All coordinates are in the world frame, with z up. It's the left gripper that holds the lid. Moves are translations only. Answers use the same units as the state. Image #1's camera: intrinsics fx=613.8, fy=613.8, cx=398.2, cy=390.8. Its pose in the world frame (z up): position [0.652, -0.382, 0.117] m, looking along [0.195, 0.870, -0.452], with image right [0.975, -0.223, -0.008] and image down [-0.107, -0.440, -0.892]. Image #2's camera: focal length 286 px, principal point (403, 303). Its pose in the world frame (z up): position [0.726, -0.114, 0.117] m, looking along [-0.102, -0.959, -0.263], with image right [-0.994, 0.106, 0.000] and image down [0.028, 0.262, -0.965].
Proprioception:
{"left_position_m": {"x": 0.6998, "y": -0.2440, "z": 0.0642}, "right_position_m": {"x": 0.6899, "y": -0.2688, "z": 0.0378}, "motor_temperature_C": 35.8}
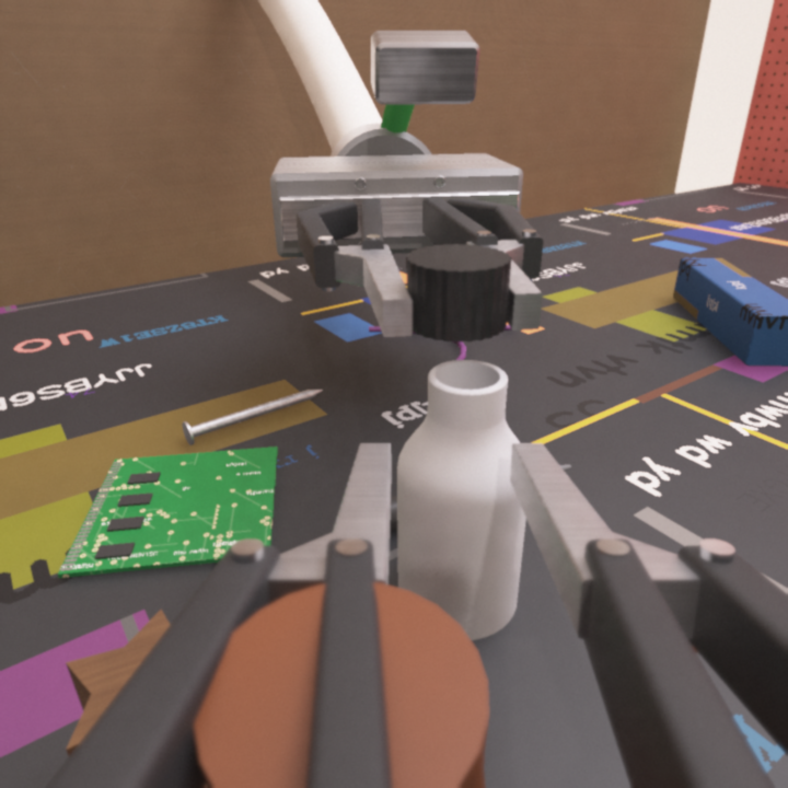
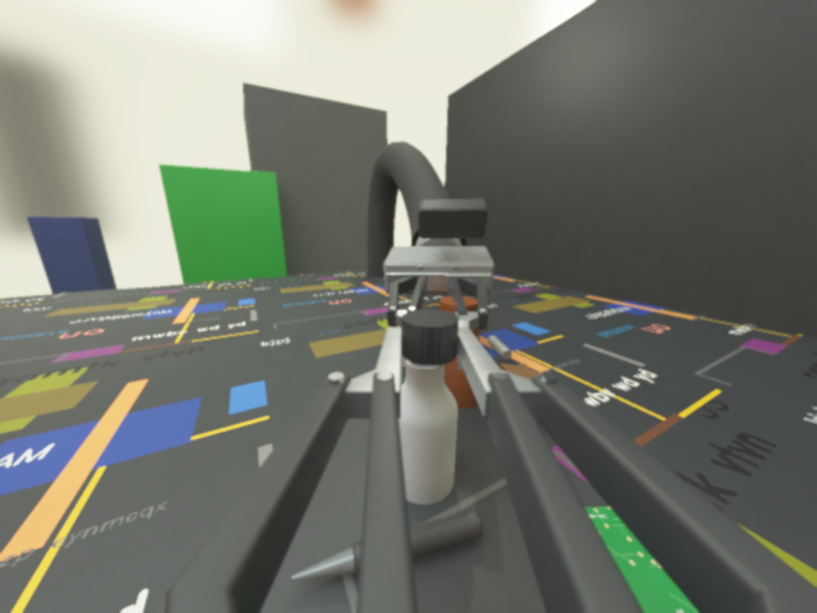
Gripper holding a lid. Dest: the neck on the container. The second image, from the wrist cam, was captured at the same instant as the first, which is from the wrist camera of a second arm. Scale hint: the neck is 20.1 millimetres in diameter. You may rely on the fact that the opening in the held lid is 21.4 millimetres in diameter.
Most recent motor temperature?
35.8 C
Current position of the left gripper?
{"x": 0.6998, "y": -0.2440, "z": 0.0642}
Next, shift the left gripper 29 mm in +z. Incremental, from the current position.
{"x": 0.0000, "y": 0.0000, "z": 0.0290}
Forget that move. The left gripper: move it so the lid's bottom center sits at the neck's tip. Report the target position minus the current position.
{"x": -0.0004, "y": -0.0118, "z": -0.0097}
